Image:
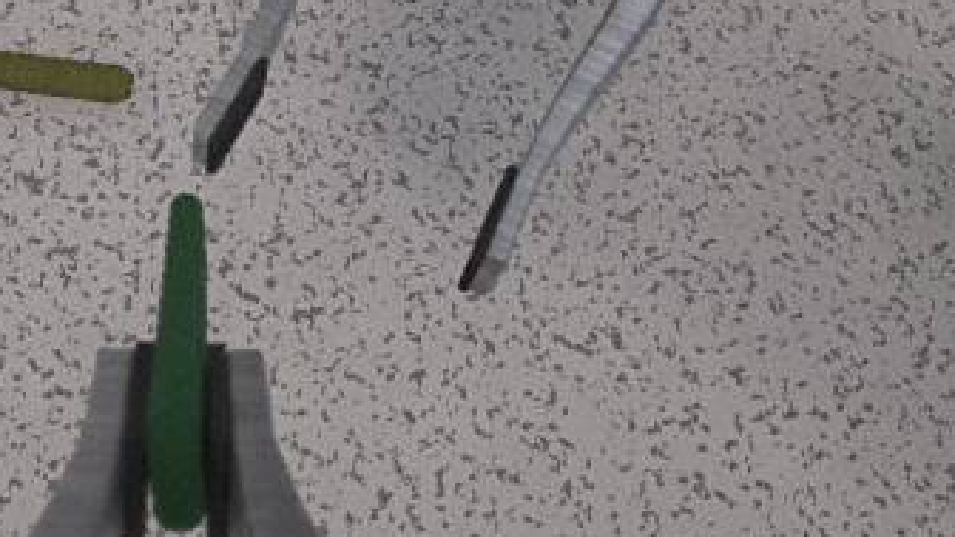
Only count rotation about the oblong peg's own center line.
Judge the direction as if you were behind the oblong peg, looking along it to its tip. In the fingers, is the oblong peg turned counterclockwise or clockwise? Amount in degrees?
7° counterclockwise
